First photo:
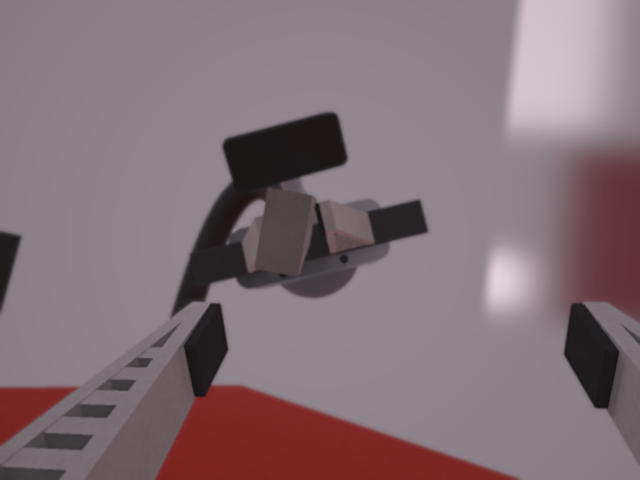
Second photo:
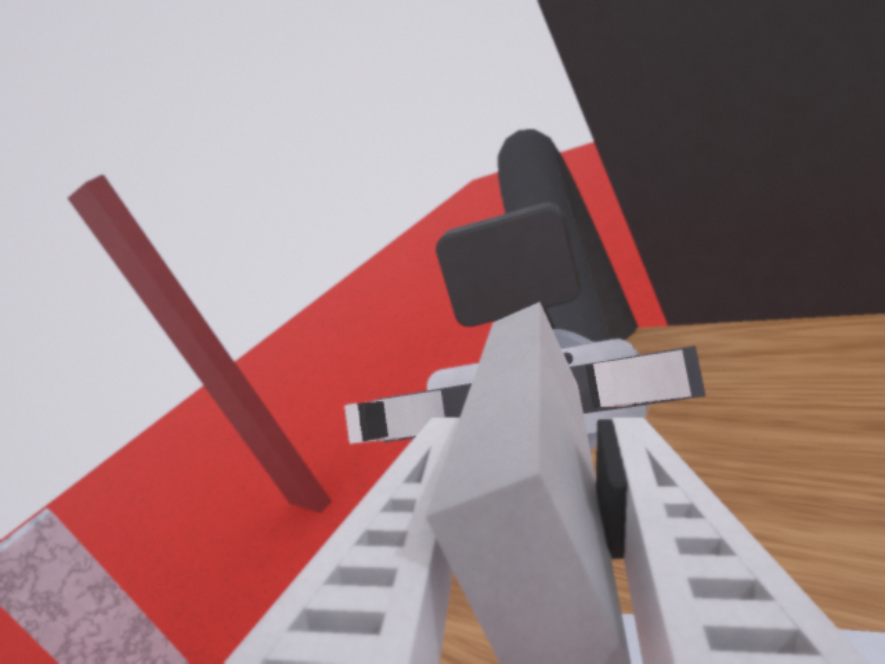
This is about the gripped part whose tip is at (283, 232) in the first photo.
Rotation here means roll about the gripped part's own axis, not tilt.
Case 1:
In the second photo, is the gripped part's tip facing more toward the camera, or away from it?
away

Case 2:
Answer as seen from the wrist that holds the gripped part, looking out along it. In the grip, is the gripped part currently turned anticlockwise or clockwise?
anticlockwise
